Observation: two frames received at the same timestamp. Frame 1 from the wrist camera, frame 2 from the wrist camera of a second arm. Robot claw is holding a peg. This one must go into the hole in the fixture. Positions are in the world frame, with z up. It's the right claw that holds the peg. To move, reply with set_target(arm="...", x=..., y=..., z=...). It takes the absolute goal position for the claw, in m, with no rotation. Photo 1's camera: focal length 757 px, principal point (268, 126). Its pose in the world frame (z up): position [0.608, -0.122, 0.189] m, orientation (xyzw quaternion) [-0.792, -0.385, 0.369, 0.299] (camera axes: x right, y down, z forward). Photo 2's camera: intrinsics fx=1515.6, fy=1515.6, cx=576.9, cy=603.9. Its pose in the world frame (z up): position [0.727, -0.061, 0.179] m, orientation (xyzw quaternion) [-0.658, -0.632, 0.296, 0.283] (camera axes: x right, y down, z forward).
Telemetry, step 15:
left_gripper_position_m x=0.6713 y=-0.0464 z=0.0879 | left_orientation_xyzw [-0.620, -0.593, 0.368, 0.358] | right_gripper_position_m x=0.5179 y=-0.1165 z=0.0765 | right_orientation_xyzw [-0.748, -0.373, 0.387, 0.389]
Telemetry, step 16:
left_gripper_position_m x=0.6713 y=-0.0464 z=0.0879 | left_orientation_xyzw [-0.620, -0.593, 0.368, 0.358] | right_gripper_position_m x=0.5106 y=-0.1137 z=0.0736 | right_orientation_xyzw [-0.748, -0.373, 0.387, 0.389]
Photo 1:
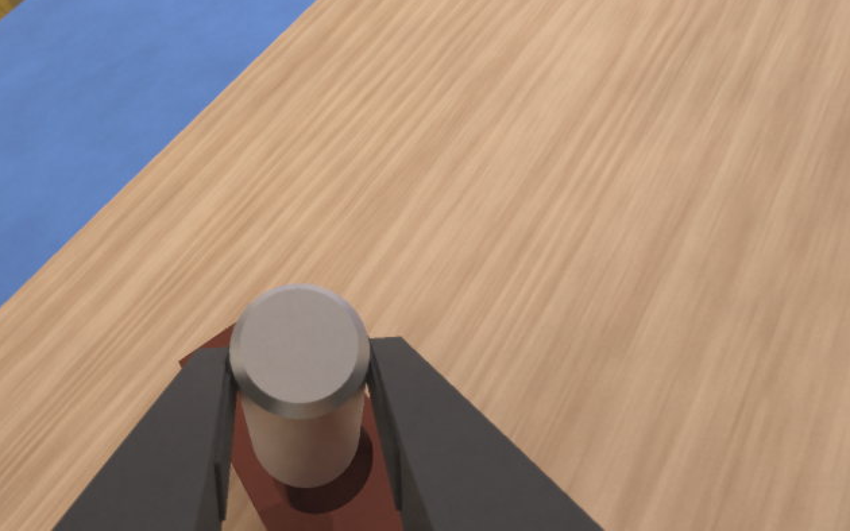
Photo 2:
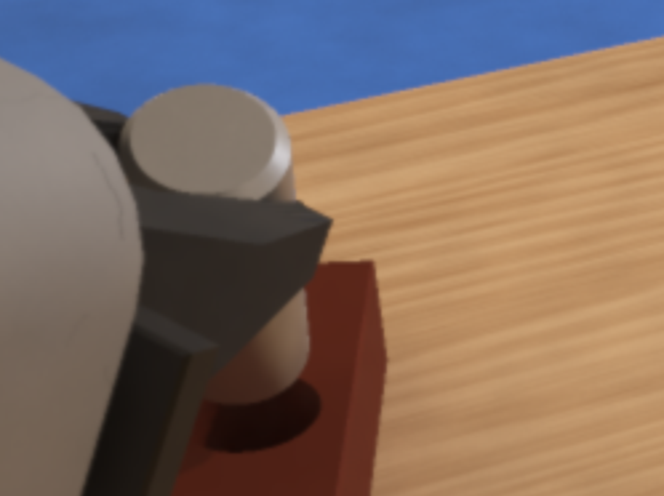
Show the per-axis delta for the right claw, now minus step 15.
x=-0.0073 y=0.0028 z=-0.0029
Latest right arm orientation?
[-0.748, -0.373, 0.387, 0.389]
